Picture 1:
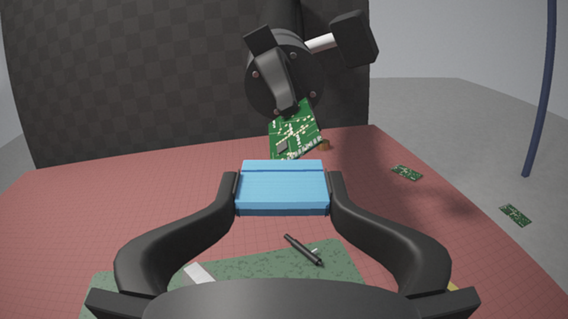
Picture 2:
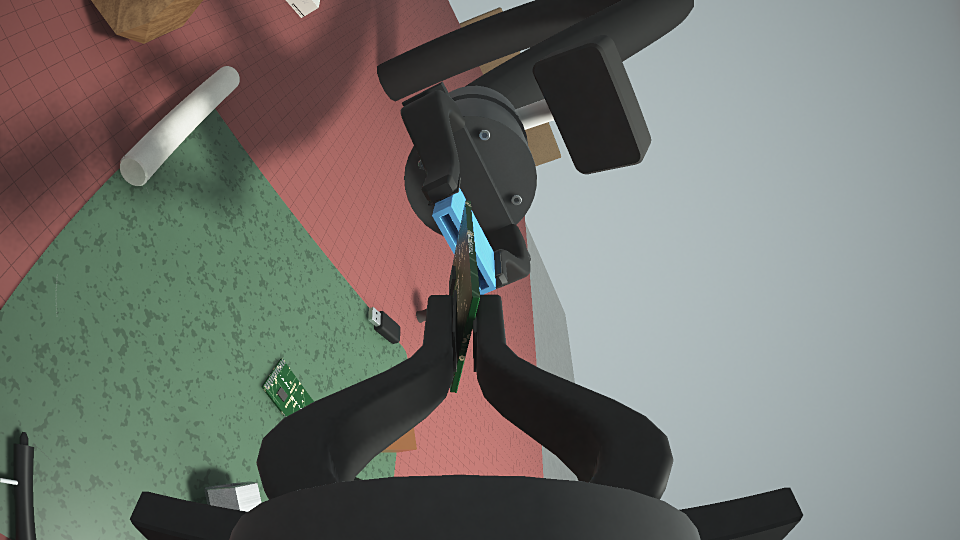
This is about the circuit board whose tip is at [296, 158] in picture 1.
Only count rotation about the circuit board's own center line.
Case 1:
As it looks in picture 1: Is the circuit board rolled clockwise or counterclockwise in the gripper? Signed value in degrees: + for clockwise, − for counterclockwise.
-11

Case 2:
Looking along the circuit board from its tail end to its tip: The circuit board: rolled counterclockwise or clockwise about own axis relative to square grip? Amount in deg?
clockwise, 11 deg

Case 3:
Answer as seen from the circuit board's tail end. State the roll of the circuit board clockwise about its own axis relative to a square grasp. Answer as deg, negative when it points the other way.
11

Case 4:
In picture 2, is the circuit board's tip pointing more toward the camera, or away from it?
away
